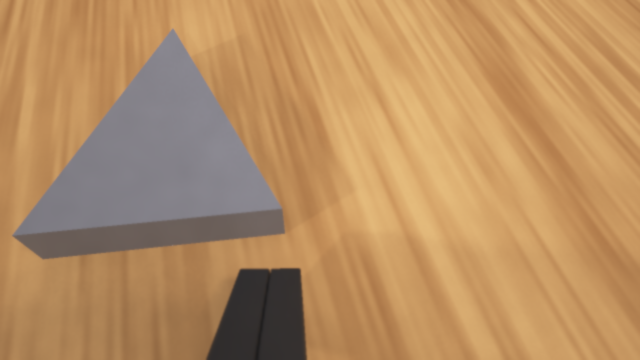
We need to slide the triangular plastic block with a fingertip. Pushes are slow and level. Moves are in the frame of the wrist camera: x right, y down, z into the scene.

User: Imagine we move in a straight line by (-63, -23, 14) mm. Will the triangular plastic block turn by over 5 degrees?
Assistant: Yes
